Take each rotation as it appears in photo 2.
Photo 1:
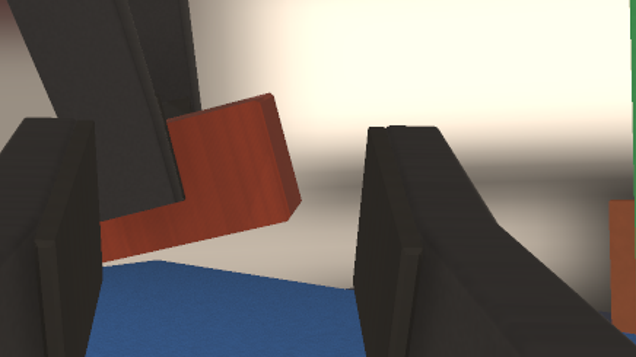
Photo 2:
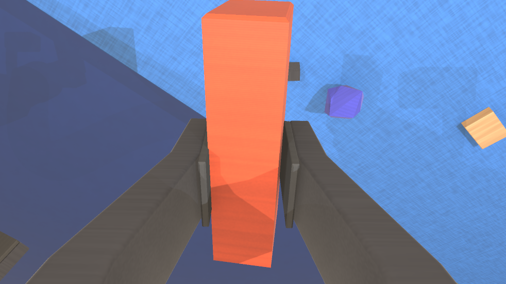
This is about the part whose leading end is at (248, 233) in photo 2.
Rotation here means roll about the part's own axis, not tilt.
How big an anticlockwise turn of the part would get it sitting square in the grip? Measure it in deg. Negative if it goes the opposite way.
+8
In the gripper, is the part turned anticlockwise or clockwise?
clockwise
